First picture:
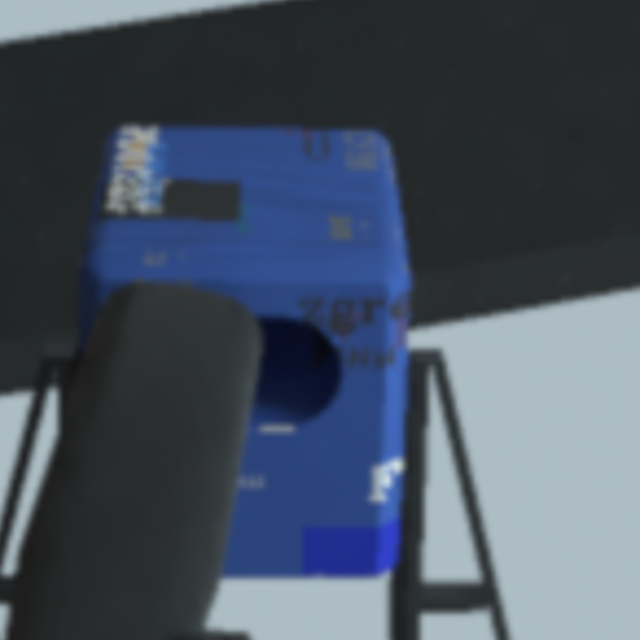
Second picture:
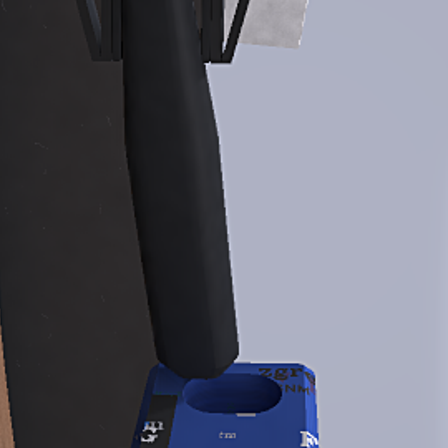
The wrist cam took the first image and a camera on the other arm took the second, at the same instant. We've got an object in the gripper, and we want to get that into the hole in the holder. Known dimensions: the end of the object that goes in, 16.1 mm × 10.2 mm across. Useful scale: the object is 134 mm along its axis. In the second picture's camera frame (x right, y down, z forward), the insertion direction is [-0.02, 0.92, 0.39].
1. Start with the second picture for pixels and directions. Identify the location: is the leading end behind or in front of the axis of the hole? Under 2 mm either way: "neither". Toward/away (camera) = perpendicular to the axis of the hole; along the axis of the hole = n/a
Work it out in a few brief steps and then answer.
The second picture: leading end at (199, 369), hole at (232, 392)
The first picture: leading end at (183, 315), hole at (249, 372)
Let g be the gap along the axis, d the offset away from the second picture's camera, and s the offset to the right in the second picture
s ≈ -6.0 mm
In the second picture it looks 4.5 mm out along the axis: 0.8 g + 0.6 d + 0.02 s = 4.5
In the first picture it looks -5.5 mm out along the axis: 0.46 g - 0.88 d - 0.09 s = -5.5
Solving: g = 0.5 mm, d = 7.1 mm
Answer: behind

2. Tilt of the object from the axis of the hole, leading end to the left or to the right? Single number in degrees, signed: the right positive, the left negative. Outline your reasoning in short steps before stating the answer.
Leading end at (199, 369)
50 mm back along its center line: (169, 120)
If it were straight, that would be at (191, 120)
The difference has a component of 22.0 px to the left
At about 5.99 px/mm, that's 22.0 / 5.99 = 3.7 mm
Its rear end leans asin(3.7 / 50) = 4° that way, so its leading end points to the right
Answer: 4

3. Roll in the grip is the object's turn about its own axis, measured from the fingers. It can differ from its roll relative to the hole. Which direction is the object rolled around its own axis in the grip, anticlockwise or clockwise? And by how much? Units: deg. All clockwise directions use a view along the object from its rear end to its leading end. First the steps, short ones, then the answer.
Across its leading end, its midline runs from (176, 368) to (224, 371)
Square in the fingers, that would run from (175, 370) to (224, 369)
So it's rolled about 8° clockwise
Answer: clockwise, 8°

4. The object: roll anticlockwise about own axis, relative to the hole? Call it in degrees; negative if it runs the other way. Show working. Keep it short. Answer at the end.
Across its leading end, its midline runs from (176, 368) to (224, 371)
Matched to the hole, that would run from (175, 370) to (224, 369)
So it's rolled about 8° clockwise
Answer: -8
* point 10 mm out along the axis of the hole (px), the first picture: (249, 419)
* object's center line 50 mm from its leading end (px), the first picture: (111, 593)
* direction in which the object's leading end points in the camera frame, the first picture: [0.08, -0.28, 0.96]
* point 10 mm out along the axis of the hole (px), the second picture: (231, 348)
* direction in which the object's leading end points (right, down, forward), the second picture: [0.05, 0.92, 0.39]
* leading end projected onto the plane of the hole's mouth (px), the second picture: (200, 372)
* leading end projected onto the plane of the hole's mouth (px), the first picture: (183, 313)
